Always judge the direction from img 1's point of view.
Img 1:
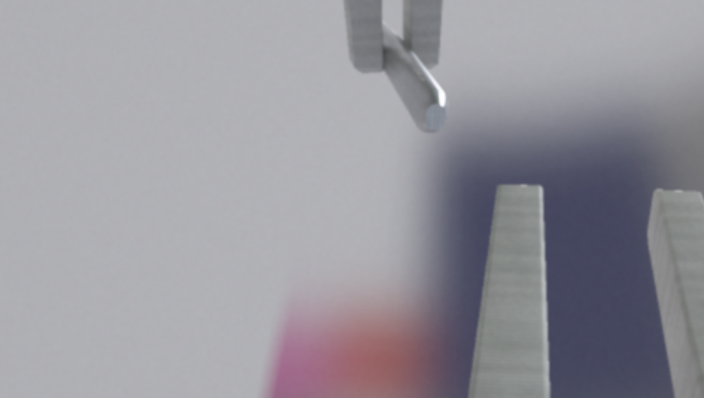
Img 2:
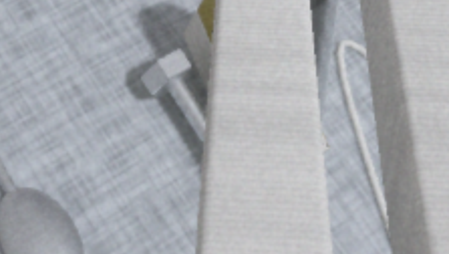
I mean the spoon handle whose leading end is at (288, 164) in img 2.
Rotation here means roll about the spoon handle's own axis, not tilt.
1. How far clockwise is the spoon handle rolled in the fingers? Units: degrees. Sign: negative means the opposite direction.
4.5
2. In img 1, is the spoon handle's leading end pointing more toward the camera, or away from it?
toward
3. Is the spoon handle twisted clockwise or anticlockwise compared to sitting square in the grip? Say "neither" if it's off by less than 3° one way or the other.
clockwise
